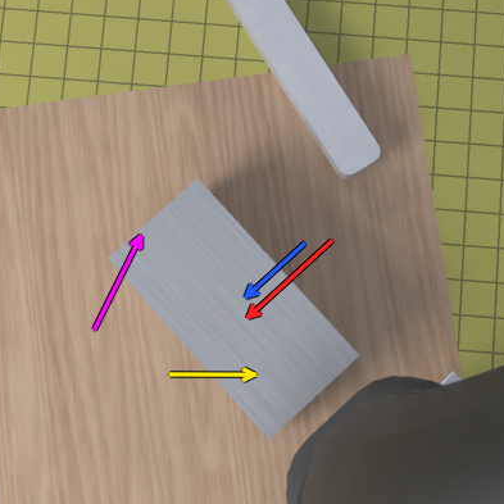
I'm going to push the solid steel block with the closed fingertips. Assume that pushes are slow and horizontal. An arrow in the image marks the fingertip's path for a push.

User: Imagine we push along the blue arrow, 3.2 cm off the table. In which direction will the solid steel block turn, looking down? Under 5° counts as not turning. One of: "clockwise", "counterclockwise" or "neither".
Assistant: neither
